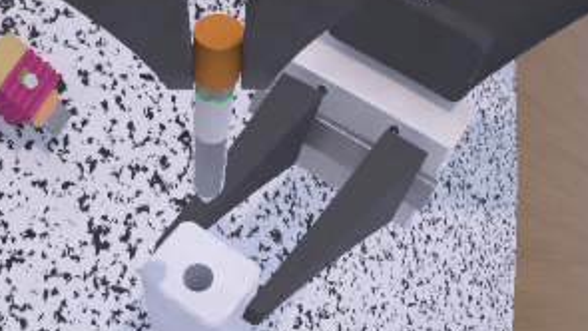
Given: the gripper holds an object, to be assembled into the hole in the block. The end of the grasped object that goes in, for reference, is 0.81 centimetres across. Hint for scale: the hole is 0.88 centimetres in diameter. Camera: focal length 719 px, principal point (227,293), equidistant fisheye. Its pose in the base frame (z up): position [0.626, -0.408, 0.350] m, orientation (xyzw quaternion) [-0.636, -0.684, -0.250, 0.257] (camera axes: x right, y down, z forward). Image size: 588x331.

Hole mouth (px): (198,277)
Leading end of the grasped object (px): (206,199)
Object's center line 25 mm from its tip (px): (210,142)
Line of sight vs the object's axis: 32 degrees
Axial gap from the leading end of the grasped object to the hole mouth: 23.9 mm
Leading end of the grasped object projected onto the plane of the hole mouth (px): (206,242)

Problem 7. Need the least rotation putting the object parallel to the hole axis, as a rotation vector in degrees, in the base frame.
[2, 0, 1]

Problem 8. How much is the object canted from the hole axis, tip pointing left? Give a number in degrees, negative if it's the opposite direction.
2

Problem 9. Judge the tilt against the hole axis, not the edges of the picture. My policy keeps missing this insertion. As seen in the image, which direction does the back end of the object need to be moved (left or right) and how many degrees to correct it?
Left, 2 degrees

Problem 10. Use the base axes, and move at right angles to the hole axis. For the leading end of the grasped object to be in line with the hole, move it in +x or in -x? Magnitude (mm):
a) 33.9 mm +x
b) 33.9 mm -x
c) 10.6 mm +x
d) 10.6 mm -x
c

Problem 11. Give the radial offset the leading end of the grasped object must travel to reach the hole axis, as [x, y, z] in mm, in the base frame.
[10.6, -4.0, 2.0]

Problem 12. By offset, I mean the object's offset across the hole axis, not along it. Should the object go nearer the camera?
Yes

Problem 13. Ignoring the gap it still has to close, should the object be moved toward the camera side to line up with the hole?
Yes

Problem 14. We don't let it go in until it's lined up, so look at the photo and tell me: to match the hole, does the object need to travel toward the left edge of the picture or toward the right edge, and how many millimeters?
Toward the left edge, 2.6 mm

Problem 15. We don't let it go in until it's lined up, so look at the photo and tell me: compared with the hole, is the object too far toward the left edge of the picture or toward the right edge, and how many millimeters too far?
Toward the right edge, 2.6 mm
